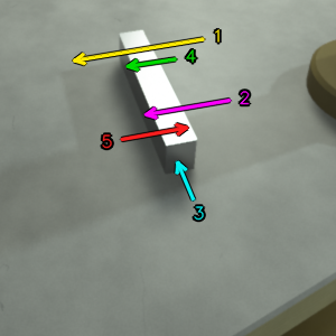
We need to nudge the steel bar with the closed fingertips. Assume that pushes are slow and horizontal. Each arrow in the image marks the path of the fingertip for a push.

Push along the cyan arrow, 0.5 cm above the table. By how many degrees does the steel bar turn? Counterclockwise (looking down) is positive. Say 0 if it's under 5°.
0
